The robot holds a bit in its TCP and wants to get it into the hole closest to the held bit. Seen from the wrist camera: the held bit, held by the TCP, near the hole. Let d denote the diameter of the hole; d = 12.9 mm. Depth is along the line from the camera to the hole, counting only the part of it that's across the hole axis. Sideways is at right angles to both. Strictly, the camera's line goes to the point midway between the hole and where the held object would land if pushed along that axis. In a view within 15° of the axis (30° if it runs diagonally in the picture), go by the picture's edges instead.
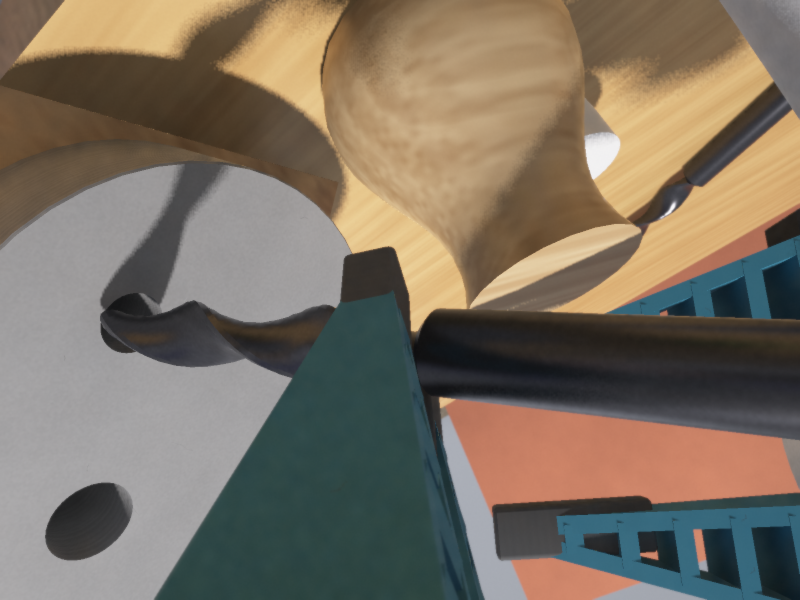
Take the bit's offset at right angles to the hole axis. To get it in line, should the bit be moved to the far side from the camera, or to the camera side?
To the far side from the camera, 1.9 mm.
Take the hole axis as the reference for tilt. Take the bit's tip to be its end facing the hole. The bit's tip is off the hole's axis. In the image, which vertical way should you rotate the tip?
Up
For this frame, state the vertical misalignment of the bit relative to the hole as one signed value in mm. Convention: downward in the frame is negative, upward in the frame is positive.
-1.6 mm
